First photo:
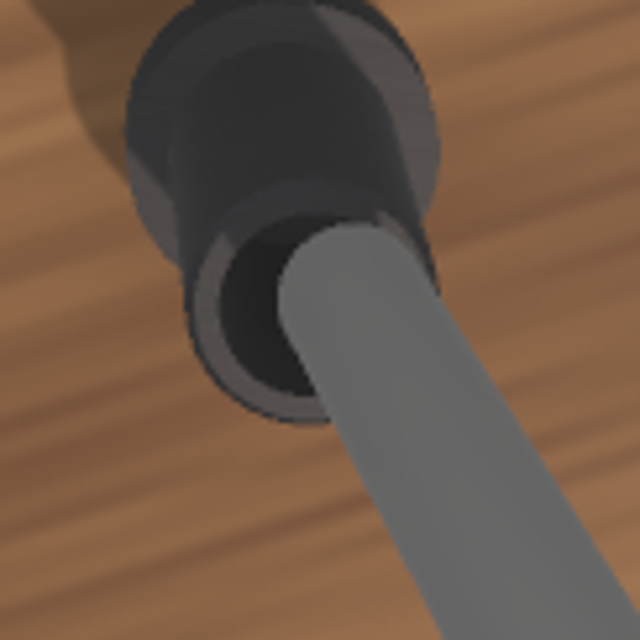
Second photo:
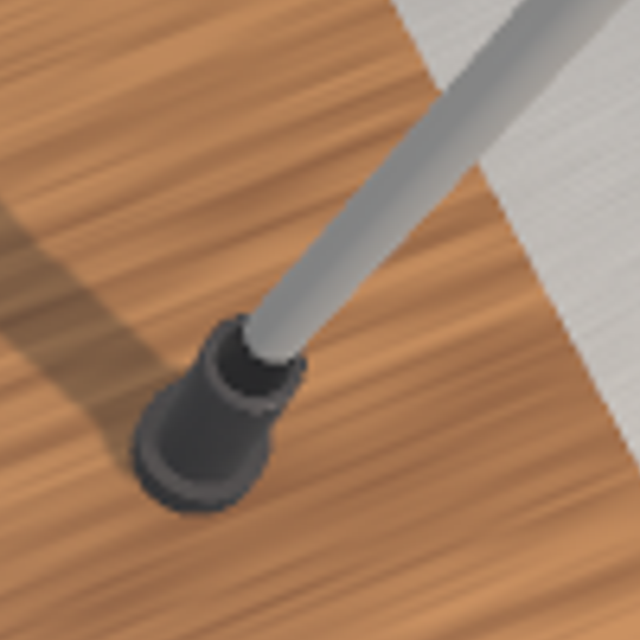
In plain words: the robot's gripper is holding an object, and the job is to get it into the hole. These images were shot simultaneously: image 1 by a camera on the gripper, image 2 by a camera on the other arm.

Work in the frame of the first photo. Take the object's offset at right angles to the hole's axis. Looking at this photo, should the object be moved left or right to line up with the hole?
It should be moved left.
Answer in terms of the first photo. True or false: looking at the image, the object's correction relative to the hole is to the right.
False
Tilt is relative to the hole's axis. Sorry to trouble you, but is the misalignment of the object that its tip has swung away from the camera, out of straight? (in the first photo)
No
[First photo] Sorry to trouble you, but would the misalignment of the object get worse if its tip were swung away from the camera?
No
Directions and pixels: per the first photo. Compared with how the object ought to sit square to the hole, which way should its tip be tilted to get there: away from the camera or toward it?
Away from the camera
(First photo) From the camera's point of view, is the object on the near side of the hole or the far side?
The near side.
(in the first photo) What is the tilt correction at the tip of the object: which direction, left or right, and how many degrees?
Right, 6.7°
